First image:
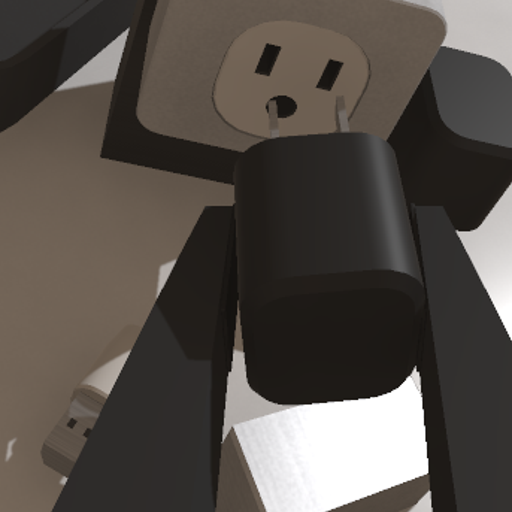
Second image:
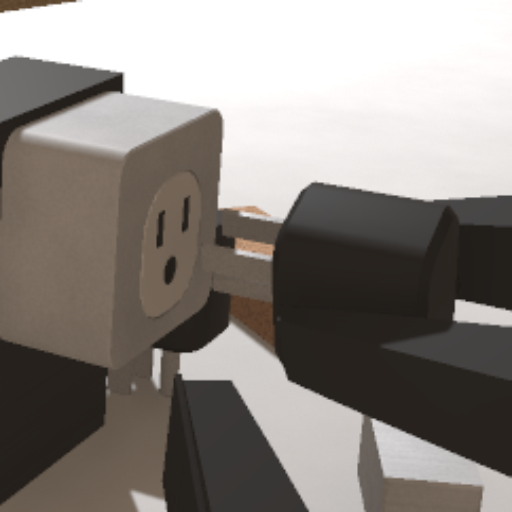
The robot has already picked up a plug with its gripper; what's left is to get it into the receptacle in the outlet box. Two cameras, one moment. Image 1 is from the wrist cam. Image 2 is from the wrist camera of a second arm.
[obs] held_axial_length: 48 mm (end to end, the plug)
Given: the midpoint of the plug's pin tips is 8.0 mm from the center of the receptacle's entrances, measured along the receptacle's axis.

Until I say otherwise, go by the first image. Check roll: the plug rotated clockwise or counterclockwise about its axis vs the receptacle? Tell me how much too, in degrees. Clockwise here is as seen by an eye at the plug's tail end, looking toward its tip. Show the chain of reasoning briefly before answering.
Across its tip, its midline runs from (269, 130) to (342, 124)
Matched to the receptacle, that would run from (271, 121) to (340, 133)
So it's rolled about 20° counterclockwise
Final answer: Counterclockwise, 20°
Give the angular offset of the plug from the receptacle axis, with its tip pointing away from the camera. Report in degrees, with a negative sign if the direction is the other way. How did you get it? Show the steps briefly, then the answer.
If it were straight, the plug would be seen about 45° from end-on
It's seen about 46° from end-on
Its tail end leans 46 - 45 = 1° farther from the camera, so its tip points closer to the camera
Final answer: -1
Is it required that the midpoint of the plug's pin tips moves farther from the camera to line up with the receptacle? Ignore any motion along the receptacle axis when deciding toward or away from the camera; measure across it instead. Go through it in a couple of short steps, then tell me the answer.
The first image: tip at (306, 127), receptacle at (290, 86)
The second image: tip at (212, 257), receptacle at (171, 244)
Let g be the gap along the axis, d the offset away from the first image's camera, and s the offset to the right in the first image
s ≈ 2.8 mm
In the first image it looks 8.0 mm out along the axis: 0.67 g + 0.74 d - 0.01 s = 8.0
In the second image it looks 9.1 mm out along the axis: 0.92 g + 0.25 d + 0.29 s = 9.1
Solving: g = 8.0 mm, d = 3.6 mm
Final answer: No
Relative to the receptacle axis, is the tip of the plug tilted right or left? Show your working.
Tip at (306, 127)
30 mm back along its center line: (321, 254)
If it were straight, that would be at (310, 252)
The difference has a component of 10.9 px right
At about 5.89 px/mm, that's 10.9 / 5.89 = 1.9 mm
Its tail end leans asin(1.9 / 30) = 4° that way, so its tip points left
Final answer: Left
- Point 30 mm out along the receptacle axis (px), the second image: (305, 273)
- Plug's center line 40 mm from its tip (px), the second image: (400, 294)
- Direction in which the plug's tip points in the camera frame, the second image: [-0.87, -0.16, 0.46]
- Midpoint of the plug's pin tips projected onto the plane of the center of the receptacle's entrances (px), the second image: (178, 250)
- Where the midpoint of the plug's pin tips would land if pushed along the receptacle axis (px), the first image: (305, 99)
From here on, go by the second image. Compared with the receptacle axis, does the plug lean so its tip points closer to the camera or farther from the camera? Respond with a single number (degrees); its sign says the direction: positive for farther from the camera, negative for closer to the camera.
-4
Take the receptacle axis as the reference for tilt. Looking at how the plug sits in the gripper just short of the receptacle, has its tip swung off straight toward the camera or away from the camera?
Its tip has swung 4° toward the camera.
